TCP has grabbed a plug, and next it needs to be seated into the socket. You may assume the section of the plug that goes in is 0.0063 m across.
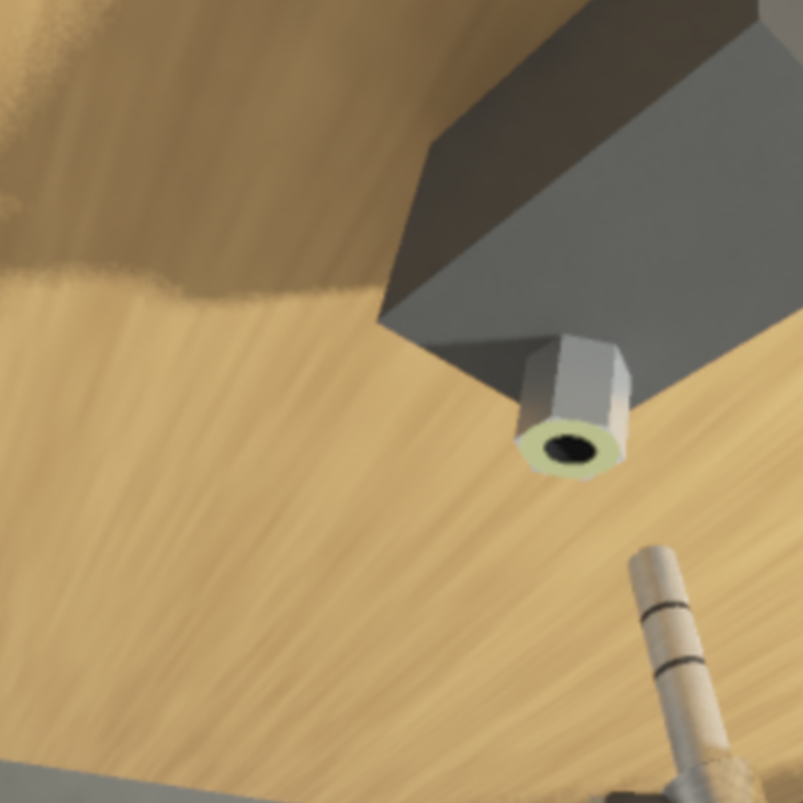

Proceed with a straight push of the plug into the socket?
No. Tilt the plug's back end 15 deg left and 4 deg to the far side, pivoting on its tip. Shift the plug 11.1 mm left and 7.0 mm to the near side. Then guide it straight in.
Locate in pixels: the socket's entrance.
(570, 449)
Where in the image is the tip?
(649, 554)
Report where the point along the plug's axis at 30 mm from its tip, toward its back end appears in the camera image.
(708, 781)
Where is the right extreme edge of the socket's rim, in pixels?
(597, 451)
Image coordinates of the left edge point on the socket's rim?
(542, 448)
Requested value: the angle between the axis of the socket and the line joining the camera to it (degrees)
55 deg
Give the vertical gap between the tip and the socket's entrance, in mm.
10.7 mm
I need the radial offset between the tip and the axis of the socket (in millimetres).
13.1 mm
